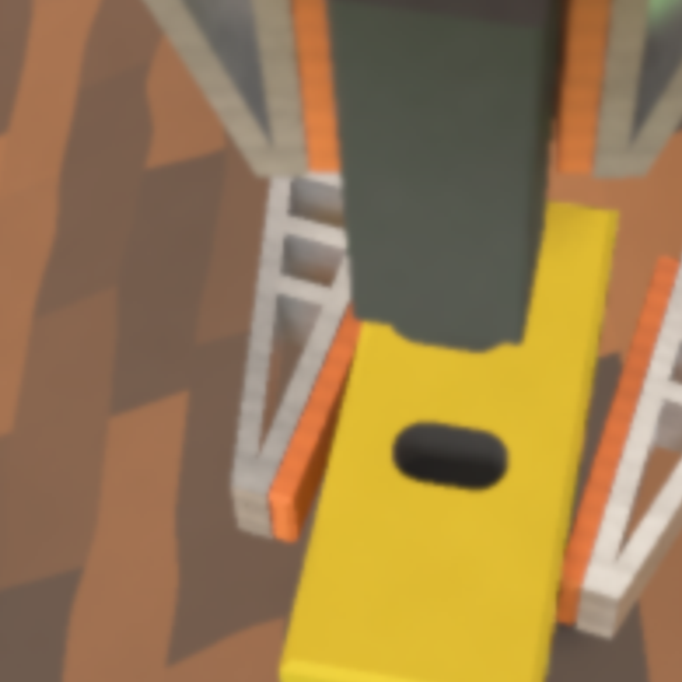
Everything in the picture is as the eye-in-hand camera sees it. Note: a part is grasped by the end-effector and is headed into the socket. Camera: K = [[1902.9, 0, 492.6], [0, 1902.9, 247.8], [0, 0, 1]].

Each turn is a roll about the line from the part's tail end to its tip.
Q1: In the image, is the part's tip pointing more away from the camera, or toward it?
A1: Away
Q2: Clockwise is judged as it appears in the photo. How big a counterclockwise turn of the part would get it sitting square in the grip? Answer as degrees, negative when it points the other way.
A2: 10
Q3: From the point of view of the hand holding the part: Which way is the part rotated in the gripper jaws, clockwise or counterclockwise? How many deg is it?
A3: Clockwise, 10°
